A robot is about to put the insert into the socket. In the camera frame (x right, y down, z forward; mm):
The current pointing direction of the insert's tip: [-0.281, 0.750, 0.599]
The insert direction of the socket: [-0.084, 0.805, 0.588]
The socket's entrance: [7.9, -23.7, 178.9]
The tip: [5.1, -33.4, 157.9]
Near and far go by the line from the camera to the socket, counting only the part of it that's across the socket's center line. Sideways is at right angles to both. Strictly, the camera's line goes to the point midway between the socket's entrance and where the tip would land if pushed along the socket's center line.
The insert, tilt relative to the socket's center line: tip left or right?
Left

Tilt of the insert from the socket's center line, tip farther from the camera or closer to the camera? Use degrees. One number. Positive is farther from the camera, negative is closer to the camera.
1

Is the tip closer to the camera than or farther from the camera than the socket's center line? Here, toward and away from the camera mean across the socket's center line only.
Closer

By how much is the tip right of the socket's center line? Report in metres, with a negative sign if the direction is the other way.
-0.004
